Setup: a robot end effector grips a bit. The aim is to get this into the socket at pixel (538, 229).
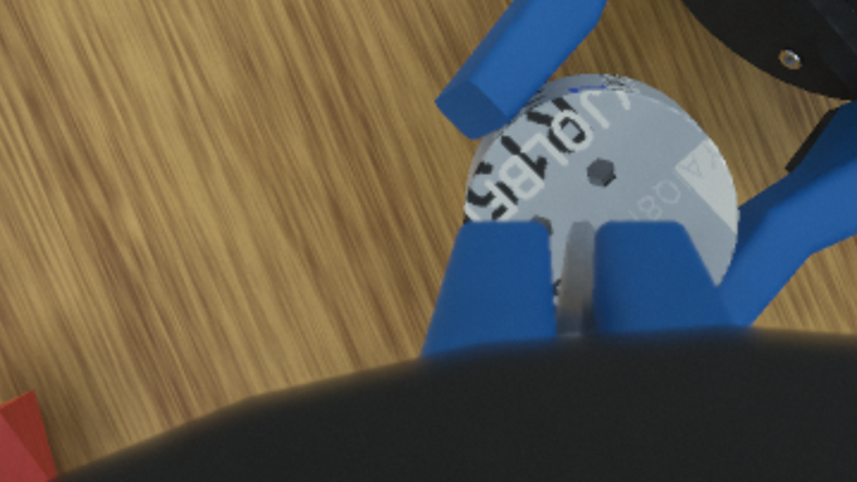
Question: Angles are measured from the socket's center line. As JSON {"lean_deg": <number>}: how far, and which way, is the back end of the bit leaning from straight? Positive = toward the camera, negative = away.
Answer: {"lean_deg": 7}

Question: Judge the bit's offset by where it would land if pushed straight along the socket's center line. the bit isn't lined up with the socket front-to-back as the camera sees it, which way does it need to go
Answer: back, away from the camera

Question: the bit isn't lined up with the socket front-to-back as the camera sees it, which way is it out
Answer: forward, toward the camera

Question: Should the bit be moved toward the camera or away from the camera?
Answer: away from the camera

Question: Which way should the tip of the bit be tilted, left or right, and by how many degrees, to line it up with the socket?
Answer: Left, 4 degrees

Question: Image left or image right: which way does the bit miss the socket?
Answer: Image right

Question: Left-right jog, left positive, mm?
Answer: 6.1 mm
